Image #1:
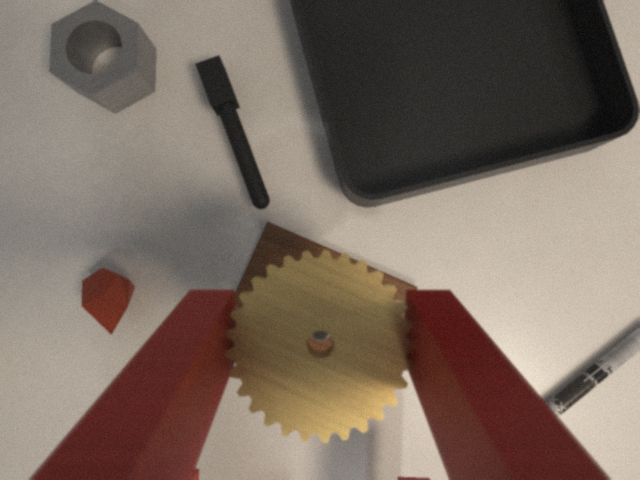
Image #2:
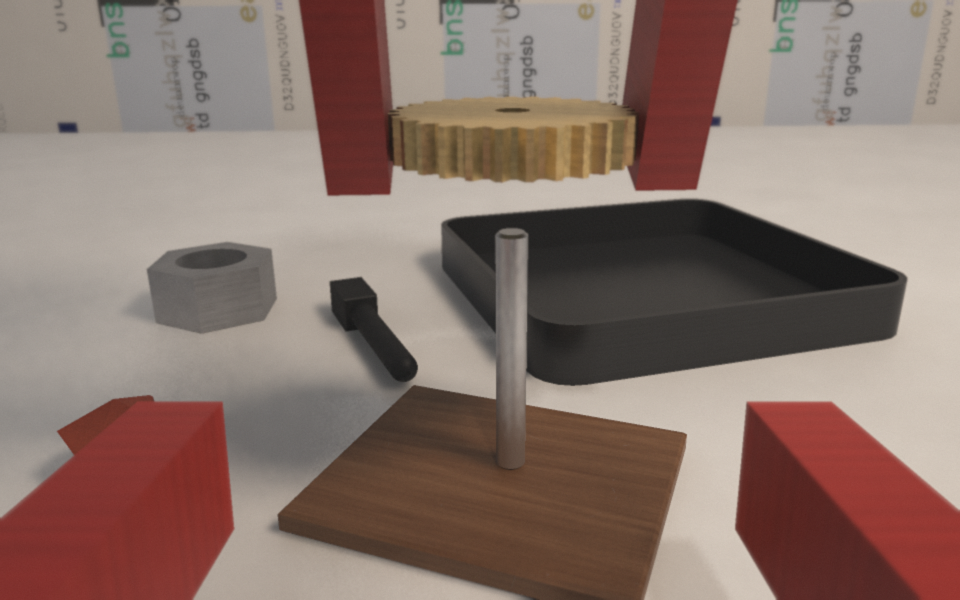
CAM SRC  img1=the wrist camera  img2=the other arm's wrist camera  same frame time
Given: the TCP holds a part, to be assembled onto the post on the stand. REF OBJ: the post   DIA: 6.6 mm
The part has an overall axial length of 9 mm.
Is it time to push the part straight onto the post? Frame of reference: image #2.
Yes. It's lined up and straight, so slide it straight on.
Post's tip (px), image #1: (320, 331)
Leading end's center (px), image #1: (320, 338)
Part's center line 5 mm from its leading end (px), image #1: (320, 341)
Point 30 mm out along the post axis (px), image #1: (320, 348)
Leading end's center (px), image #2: (512, 156)
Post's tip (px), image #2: (511, 231)
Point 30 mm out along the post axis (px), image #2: (512, 79)
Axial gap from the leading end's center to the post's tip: 15.3 mm
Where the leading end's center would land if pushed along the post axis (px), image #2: (511, 231)
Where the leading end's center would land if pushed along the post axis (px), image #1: (320, 330)
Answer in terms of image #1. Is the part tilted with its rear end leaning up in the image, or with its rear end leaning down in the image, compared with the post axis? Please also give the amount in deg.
1° down
